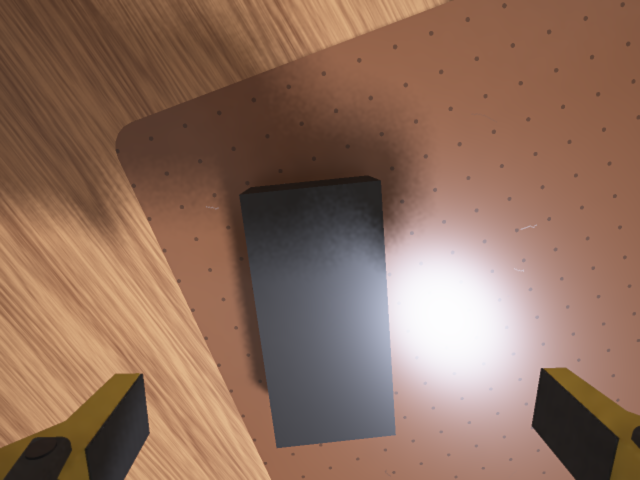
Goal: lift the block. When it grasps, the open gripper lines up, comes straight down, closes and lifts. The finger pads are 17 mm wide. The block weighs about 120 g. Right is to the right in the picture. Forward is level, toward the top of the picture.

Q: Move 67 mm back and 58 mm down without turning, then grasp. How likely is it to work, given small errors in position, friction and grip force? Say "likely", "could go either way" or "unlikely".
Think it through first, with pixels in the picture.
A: Open fingertips: (216, 450) and (439, 445)
Their height above the table: 12 mm
Way in: clear.
Between the pads: nothing. They close 5 mm to the side of it.
Answer: unlikely

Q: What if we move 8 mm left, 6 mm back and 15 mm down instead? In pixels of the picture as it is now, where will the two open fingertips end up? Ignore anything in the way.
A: (142, 387) and (476, 382)
